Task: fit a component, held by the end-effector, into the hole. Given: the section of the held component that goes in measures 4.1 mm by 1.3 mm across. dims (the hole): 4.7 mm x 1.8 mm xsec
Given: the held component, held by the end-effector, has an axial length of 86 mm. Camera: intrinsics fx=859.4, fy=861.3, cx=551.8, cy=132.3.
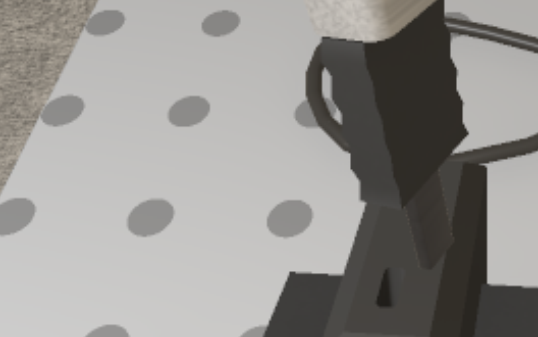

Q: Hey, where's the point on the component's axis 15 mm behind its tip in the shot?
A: (403, 105)
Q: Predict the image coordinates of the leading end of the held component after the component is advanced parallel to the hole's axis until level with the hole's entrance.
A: (438, 280)
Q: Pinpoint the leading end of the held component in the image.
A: (436, 254)
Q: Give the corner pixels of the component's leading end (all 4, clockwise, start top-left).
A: (442, 237), (454, 240), (430, 271), (418, 268)
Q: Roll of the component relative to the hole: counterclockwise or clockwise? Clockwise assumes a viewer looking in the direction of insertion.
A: clockwise
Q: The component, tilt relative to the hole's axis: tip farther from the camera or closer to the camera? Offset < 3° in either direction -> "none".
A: closer
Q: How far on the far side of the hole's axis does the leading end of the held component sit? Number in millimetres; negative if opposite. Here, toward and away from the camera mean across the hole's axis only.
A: 0
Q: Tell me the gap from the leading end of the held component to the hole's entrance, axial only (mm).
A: 3
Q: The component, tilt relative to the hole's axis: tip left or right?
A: right
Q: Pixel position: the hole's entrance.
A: (390, 286)
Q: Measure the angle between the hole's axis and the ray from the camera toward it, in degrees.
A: 43
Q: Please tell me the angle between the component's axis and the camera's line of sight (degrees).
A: 50
